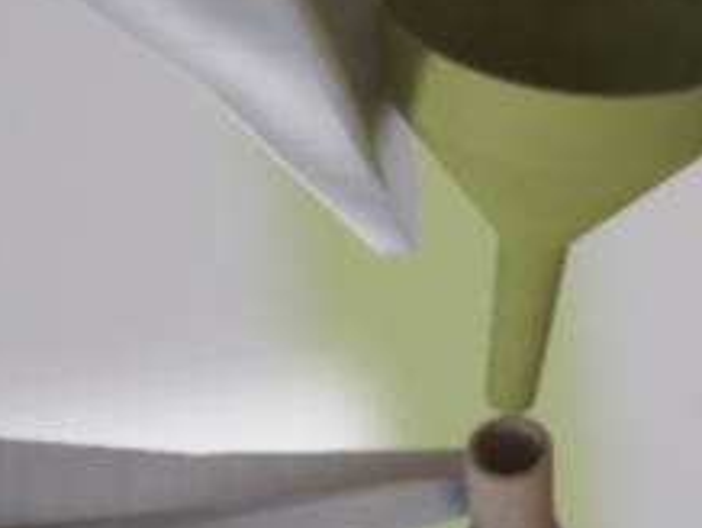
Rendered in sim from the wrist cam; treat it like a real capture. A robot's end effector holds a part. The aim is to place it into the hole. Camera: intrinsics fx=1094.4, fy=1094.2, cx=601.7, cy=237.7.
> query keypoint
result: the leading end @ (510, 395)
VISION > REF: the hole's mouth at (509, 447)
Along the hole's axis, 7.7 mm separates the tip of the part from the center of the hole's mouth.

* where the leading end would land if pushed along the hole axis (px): (512, 424)

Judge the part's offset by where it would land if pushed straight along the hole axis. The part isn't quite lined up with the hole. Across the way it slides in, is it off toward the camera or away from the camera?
away
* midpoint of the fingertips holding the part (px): (572, 220)
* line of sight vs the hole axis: 39°

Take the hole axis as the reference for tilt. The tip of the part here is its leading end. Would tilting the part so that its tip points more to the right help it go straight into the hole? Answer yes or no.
yes

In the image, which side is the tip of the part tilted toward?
Left
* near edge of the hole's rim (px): (510, 476)
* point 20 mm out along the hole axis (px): (504, 367)
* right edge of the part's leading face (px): (536, 395)
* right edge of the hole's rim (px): (544, 445)
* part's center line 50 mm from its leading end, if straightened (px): (498, 157)
